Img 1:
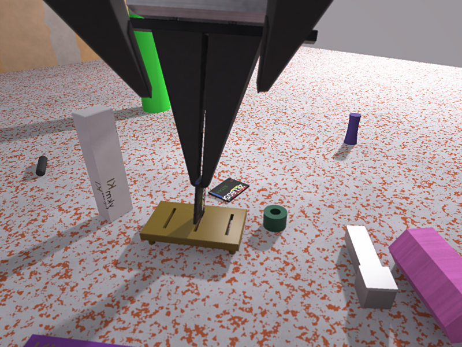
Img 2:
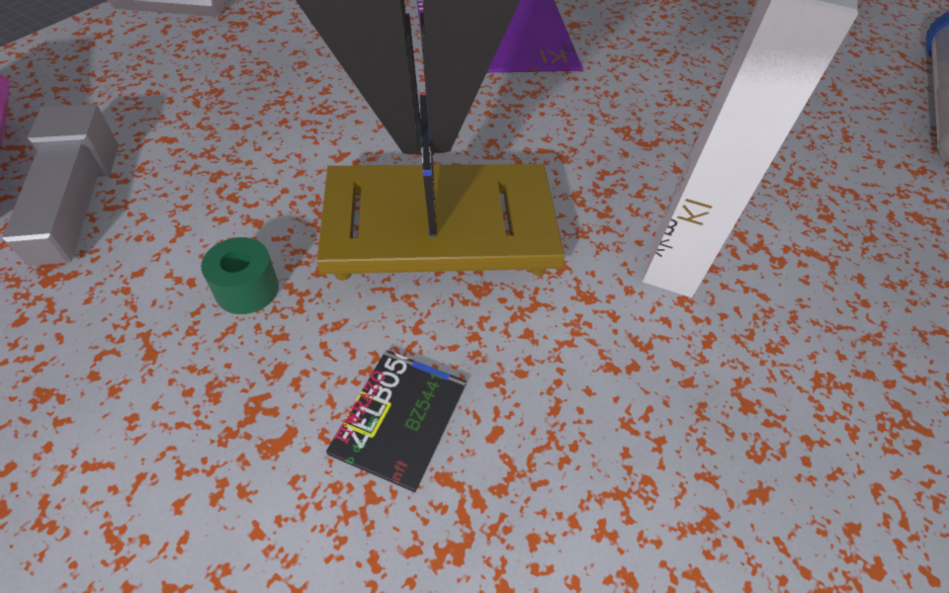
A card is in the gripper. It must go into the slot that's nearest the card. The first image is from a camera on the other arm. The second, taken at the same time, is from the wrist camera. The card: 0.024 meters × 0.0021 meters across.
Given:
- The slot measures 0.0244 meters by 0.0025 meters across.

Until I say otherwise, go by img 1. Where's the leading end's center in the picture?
(198, 217)
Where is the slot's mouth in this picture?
(199, 220)
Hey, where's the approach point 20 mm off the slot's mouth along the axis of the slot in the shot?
(197, 198)
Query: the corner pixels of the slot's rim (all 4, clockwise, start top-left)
(201, 210), (204, 211), (196, 231), (193, 231)
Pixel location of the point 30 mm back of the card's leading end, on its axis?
(201, 179)
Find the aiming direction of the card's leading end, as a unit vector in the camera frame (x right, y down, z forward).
[-0.09, 0.95, 0.29]
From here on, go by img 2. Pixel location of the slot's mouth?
(431, 207)
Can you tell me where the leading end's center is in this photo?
(431, 200)
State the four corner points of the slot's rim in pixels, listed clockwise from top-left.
(426, 180), (434, 180), (437, 236), (428, 237)
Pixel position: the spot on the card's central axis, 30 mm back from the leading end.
(425, 136)
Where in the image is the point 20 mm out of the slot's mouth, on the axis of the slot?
(431, 155)
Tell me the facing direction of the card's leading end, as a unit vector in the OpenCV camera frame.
[-0.02, 0.39, 0.92]
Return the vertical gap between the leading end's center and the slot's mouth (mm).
3.0 mm
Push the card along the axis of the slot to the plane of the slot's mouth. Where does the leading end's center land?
(431, 207)
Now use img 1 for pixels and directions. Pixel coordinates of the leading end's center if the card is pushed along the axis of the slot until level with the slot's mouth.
(199, 220)
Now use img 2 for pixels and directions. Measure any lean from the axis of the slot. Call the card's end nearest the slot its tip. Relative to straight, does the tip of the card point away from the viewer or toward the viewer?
away
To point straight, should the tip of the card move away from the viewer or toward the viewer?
toward
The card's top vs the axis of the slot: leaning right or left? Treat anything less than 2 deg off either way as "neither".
Left
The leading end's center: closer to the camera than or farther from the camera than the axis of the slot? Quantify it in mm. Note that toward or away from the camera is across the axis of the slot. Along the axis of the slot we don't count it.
0.0 mm
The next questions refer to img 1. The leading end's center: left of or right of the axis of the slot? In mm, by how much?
0.0 mm
